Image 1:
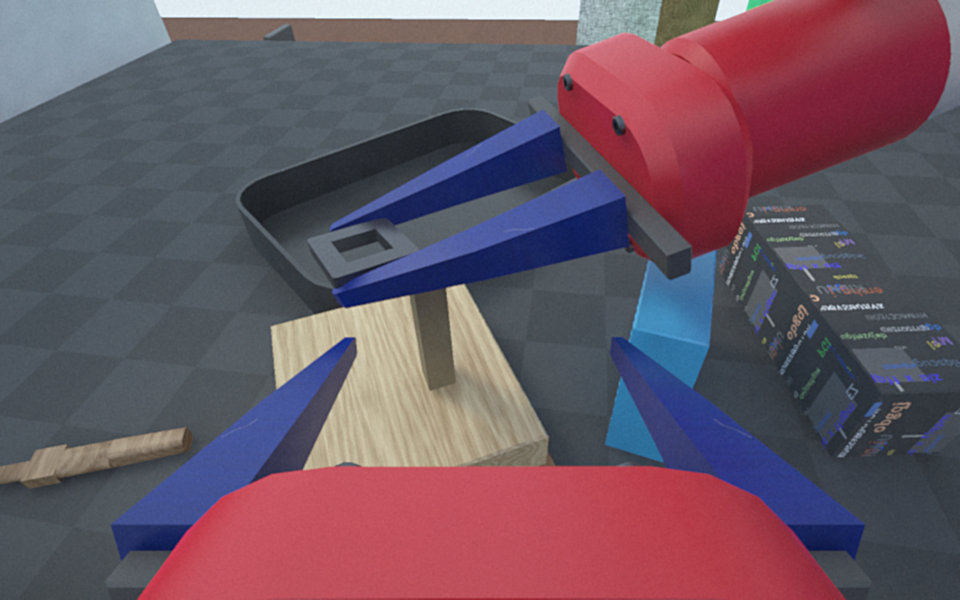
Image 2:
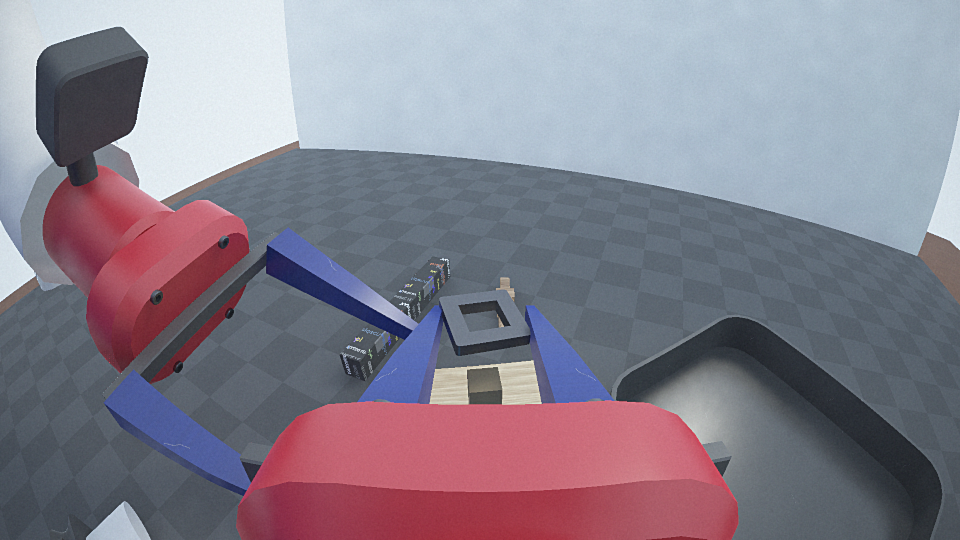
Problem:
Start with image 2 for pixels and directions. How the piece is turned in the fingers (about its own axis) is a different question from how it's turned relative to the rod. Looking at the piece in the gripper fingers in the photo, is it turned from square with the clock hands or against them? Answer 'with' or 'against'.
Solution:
against
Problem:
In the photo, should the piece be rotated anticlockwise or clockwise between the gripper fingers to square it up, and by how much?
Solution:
It should be rotated 17.6° clockwise between the fingers.
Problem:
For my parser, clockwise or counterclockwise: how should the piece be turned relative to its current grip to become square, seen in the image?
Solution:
clockwise
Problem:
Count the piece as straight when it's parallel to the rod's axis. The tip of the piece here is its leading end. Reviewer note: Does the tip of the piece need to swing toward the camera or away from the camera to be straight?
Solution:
The tip needs to swing 1.6° toward the camera.
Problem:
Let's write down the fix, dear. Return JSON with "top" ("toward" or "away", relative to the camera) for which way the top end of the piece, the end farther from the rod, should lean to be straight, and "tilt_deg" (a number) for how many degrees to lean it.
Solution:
{"top": "away", "tilt_deg": 1.6}
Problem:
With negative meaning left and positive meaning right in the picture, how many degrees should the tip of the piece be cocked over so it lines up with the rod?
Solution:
5.4°
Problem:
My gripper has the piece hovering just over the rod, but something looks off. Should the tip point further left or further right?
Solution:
Further right.
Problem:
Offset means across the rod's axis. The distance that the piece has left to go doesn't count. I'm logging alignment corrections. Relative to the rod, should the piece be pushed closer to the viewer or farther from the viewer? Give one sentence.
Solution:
It should be pushed closer to the viewer.
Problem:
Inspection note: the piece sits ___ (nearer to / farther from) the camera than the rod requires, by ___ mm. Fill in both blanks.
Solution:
Farther from, 17.3 mm
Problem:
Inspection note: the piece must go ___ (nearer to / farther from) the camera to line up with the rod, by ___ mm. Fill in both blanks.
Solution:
Nearer to, 17.3 mm
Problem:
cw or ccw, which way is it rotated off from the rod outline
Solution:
ccw
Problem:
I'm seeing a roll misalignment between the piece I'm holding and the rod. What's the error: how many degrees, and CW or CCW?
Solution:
11.2° CCW
